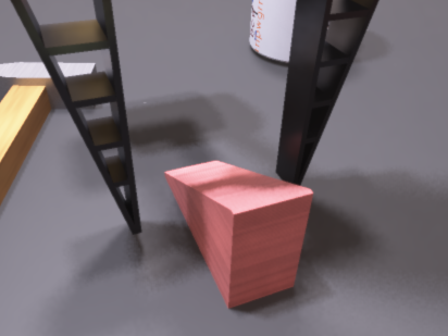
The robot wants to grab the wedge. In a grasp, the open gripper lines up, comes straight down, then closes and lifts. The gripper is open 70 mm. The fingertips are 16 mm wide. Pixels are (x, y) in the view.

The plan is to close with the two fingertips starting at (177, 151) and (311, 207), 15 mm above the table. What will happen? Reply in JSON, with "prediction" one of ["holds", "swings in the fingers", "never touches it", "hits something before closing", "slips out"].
{"prediction": "slips out"}
